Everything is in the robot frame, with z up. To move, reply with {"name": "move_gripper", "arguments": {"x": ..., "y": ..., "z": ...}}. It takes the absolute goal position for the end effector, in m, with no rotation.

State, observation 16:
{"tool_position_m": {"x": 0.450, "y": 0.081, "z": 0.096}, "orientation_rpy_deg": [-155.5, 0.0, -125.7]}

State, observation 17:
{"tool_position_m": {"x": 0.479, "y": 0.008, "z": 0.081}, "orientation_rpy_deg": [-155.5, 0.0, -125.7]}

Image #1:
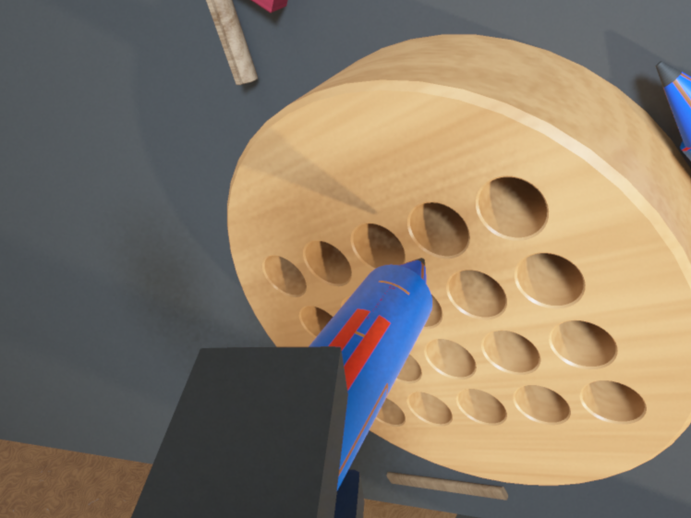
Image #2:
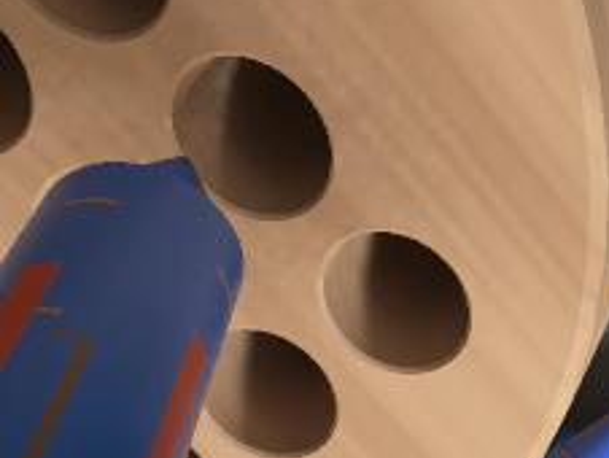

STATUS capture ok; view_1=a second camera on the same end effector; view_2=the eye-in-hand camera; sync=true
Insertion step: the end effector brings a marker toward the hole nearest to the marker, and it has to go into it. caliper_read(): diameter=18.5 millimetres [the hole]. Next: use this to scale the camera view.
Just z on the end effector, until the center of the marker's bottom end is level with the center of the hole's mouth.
{"name": "move_gripper", "arguments": {"x": 0.479, "y": 0.008, "z": 0.070}}
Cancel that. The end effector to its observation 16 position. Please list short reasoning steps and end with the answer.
Now at {"x": 0.479, "y": 0.008, "z": 0.081}
Move by {"x": -0.029, "y": 0.073, "z": 0.015}
x: 0.479 - 0.029 = 0.450
y: 0.008 + 0.073 = 0.081
z: 0.081 + 0.015 = 0.096
Answer: {"name": "move_gripper", "arguments": {"x": 0.450, "y": 0.081, "z": 0.096}}
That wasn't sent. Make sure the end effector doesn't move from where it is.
{"name": "move_gripper", "arguments": {"x": 0.479, "y": 0.008, "z": 0.081}}
